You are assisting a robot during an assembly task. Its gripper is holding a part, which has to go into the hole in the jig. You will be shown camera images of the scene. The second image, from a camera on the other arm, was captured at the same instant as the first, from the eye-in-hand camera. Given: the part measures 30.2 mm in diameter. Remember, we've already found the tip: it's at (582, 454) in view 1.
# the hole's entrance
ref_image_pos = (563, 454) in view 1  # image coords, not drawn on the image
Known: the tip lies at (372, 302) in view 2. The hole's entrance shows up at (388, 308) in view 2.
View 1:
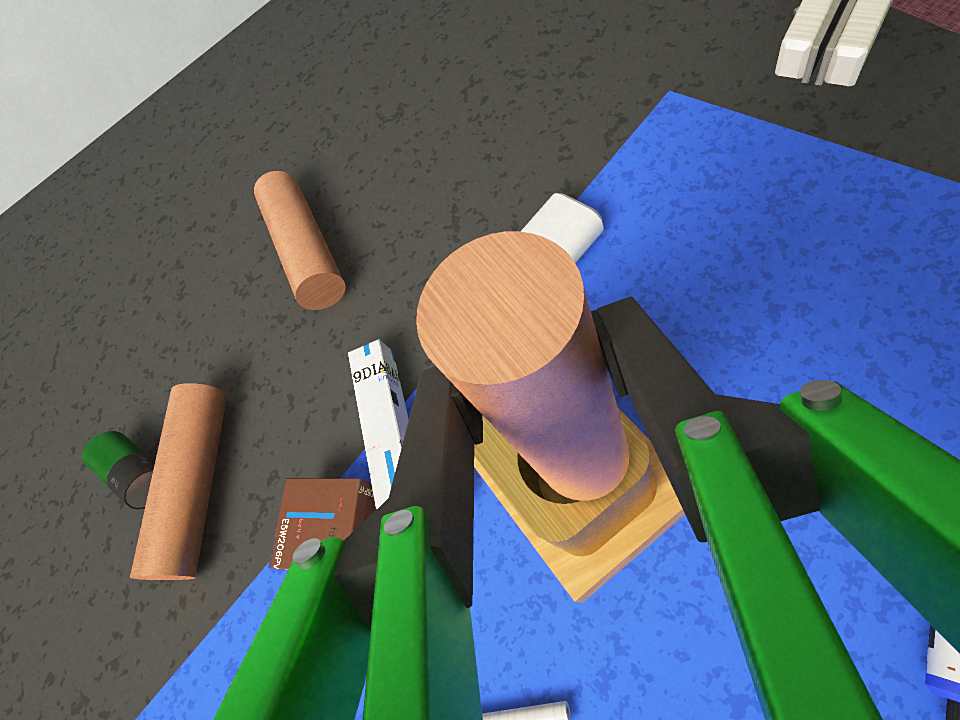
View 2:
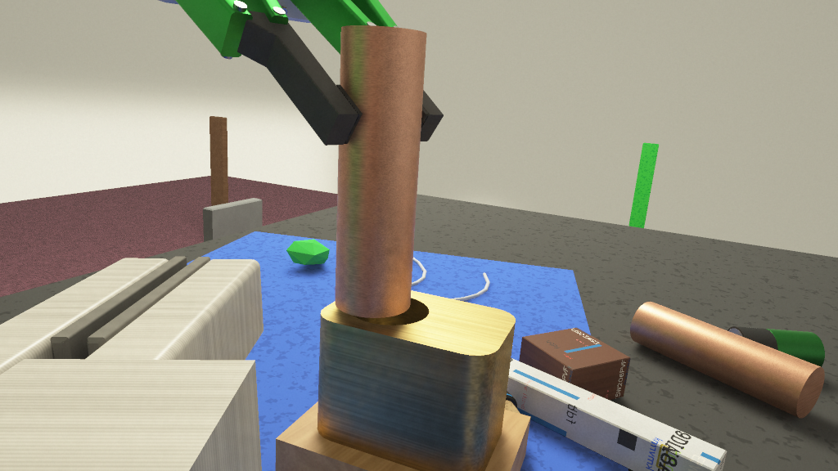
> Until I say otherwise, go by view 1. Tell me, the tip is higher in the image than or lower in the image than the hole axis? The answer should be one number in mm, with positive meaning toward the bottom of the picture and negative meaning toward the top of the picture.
1.3
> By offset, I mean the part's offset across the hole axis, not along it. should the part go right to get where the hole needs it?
no
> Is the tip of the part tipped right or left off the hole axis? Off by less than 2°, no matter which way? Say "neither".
neither
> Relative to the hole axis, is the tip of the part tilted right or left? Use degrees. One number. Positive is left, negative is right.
1
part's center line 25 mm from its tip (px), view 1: (570, 433)
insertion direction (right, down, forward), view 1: [0.32, 0.39, 0.86]
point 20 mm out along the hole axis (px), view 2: (391, 261)
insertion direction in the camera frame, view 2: [-0.07, 0.97, 0.25]
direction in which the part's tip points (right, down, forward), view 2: [-0.06, 0.96, 0.26]
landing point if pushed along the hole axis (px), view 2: (372, 309)
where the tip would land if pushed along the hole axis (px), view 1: (584, 456)
